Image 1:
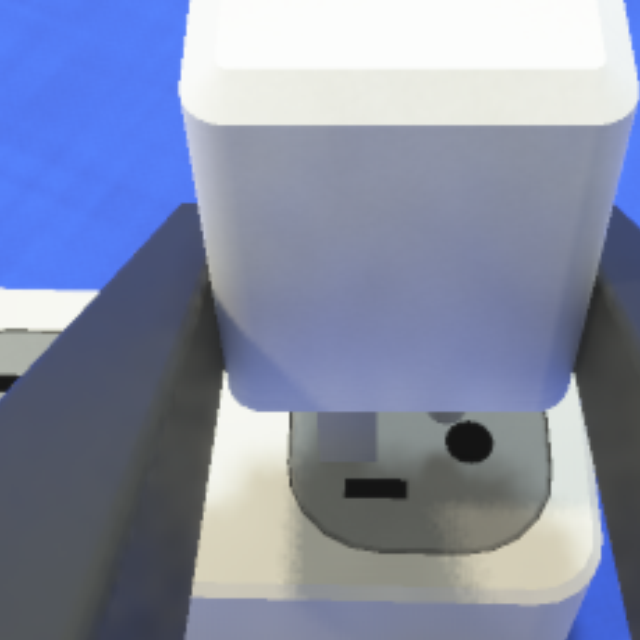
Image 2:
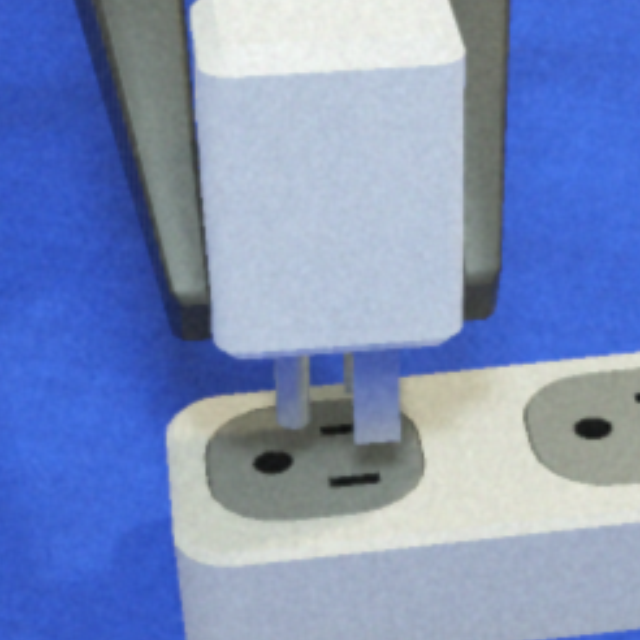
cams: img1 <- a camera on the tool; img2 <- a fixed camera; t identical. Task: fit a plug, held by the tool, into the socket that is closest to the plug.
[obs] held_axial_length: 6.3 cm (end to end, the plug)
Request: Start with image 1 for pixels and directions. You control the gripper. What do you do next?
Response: Swing the plug's top 2.1 deg right, pivoting on its tip. Shift the plug 3.4 mm right. Then guide it straight in.
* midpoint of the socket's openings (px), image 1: (419, 440)
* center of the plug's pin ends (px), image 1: (394, 408)
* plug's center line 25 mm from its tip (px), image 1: (398, 279)
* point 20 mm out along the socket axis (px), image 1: (433, 347)
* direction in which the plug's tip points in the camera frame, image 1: [0.00, 0.61, 0.79]
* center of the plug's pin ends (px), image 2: (335, 418)
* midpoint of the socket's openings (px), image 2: (314, 458)
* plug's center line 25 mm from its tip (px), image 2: (331, 266)
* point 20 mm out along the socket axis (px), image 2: (305, 340)
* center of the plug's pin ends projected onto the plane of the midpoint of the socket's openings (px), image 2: (338, 457)
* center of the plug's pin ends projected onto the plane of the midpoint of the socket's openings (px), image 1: (390, 436)
